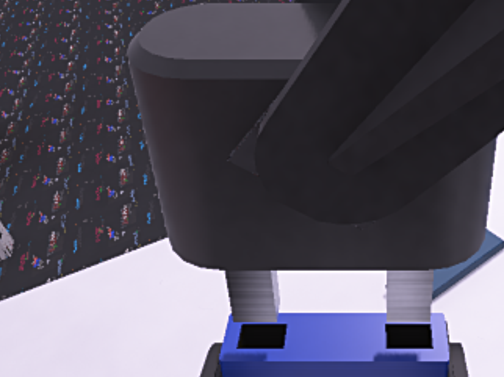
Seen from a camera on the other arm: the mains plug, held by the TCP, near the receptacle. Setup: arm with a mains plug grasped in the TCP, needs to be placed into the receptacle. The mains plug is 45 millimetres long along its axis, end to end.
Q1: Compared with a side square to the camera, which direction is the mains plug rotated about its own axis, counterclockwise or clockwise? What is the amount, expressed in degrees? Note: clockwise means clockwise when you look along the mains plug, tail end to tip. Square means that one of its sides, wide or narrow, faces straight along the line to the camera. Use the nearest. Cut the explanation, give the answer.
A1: clockwise, 5.2 deg
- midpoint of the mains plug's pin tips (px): (332, 313)
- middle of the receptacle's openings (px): (335, 336)
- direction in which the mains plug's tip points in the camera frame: [0.00, 0.83, 0.55]
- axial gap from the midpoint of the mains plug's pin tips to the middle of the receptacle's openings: 4.8 mm
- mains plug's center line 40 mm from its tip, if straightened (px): (320, 72)
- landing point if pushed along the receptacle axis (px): (333, 335)
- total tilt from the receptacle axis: 0.1 deg
